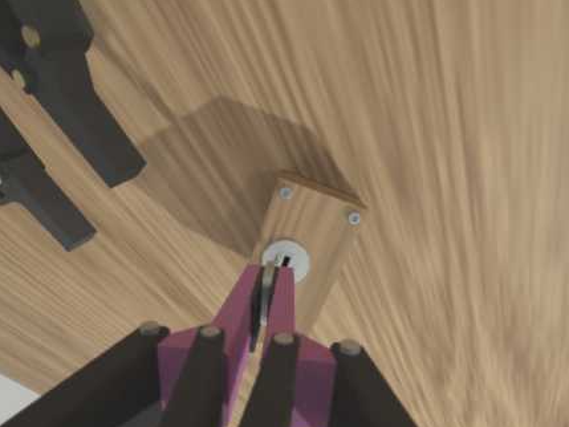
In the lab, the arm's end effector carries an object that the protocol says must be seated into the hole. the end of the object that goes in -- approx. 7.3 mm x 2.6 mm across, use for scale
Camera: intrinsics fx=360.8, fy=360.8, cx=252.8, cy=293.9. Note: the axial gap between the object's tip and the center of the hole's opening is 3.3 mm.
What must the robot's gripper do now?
Tilt the object's tail end 2 degrees away from the camera, pivoting on its leading end. Twist it 17 degrees clockwise, as seen from its tail end. Shift the object 4 mm right and 2 mm away from the camera. Then slide it straight in.
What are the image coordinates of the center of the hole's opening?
(285, 263)
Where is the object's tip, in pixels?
(276, 261)
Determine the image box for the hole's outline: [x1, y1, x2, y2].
[279, 255, 291, 271]
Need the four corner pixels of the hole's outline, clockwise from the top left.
(284, 255), (291, 257), (285, 271), (279, 268)
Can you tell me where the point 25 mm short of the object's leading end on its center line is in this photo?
(272, 277)
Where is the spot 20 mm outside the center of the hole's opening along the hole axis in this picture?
(283, 277)
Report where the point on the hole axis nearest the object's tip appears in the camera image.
(284, 265)
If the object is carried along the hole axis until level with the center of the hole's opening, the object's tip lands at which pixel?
(277, 259)
